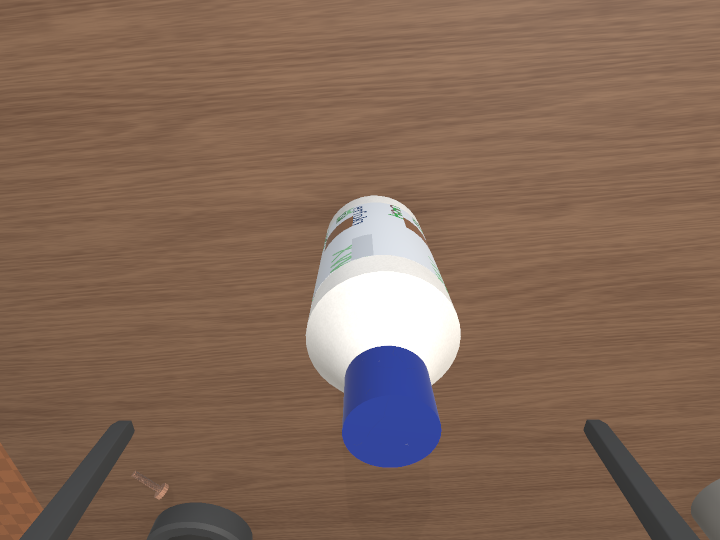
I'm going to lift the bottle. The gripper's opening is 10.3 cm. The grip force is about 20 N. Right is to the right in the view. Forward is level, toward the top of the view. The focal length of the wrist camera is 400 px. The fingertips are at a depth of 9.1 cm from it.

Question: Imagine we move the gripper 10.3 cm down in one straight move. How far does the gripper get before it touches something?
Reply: All the way

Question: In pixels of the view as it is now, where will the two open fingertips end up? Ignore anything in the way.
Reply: (247, 251) and (470, 251)

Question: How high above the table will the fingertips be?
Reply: 6.0 cm

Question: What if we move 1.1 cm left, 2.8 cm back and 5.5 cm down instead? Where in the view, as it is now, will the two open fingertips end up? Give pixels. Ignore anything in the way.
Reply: (194, 368) and (463, 367)

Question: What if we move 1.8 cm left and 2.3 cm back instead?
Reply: (83, 492) and (492, 491)

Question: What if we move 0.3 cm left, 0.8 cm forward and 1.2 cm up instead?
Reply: (76, 442) and (612, 441)

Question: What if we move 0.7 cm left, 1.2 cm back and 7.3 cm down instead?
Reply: (215, 308) and (469, 308)

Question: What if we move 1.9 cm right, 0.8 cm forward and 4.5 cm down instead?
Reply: (259, 298) and (578, 298)
